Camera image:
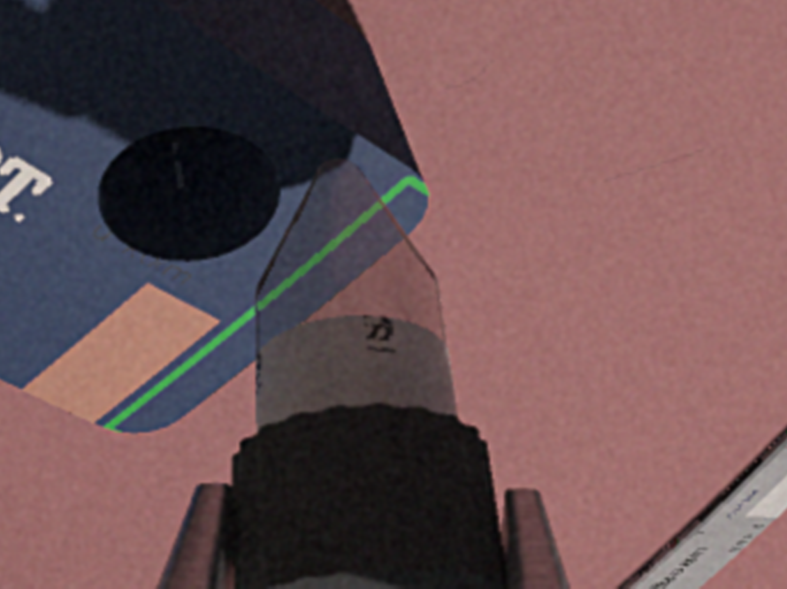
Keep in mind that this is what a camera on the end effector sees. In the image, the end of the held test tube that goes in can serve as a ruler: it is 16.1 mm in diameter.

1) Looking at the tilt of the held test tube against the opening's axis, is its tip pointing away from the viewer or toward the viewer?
Toward
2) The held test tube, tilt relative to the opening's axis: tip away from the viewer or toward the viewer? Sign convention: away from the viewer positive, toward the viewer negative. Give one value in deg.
-9
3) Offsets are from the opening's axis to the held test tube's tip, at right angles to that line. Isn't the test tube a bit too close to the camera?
Yes
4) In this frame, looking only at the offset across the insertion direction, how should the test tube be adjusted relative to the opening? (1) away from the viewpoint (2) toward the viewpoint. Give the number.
1
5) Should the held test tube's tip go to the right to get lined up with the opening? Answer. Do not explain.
No
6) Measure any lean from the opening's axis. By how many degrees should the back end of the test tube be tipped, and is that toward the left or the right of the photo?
9°, toward the right.
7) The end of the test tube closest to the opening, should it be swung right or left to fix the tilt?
It should be swung left.
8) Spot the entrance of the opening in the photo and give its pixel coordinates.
[189, 197]
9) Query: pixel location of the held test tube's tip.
[338, 172]
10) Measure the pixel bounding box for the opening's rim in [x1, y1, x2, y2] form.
[97, 126, 280, 261]
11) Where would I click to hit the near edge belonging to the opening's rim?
[170, 128]
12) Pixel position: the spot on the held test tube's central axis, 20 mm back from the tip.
[351, 348]
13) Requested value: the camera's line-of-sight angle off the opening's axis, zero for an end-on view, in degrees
42
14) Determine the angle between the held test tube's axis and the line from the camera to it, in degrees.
51
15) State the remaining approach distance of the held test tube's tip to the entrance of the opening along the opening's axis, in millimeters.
1.9 mm
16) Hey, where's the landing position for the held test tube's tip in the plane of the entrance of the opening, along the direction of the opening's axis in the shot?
[334, 159]
